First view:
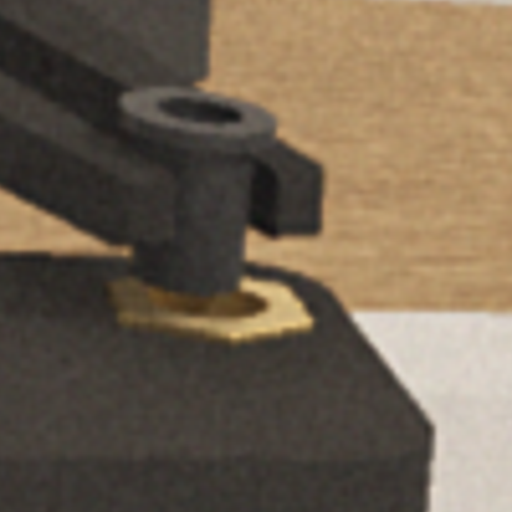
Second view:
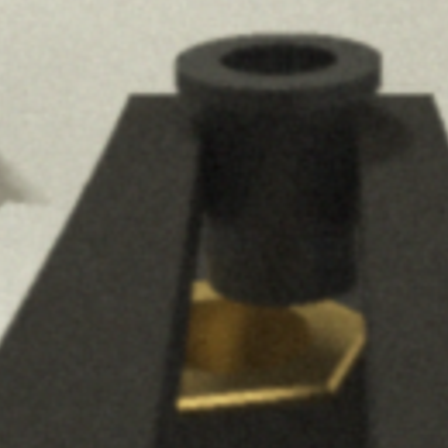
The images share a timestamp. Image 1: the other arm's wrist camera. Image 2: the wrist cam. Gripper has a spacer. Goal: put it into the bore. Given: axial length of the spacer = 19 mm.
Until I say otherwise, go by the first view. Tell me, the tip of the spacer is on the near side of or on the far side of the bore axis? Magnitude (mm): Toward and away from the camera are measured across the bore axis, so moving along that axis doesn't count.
Near side, 4.5 mm
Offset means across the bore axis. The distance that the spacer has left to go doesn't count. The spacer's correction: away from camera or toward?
Away from the camera.
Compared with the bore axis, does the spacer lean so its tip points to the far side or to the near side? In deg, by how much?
Far side, 2°
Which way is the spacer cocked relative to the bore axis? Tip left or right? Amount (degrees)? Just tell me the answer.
Left, 2°
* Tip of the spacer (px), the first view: (185, 276)
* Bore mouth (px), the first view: (208, 300)
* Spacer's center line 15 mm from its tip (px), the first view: (196, 149)
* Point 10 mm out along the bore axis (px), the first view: (212, 217)
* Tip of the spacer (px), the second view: (282, 278)
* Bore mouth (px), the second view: (228, 333)
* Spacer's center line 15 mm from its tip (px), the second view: (279, 110)
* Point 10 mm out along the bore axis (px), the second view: (226, 224)
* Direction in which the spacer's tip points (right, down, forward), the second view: [0.01, 0.97, 0.23]
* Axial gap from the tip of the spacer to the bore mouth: 4.0 mm
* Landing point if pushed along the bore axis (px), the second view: (282, 320)
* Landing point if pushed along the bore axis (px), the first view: (183, 309)
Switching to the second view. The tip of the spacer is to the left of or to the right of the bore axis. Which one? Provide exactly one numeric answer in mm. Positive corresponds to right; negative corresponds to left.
4.7
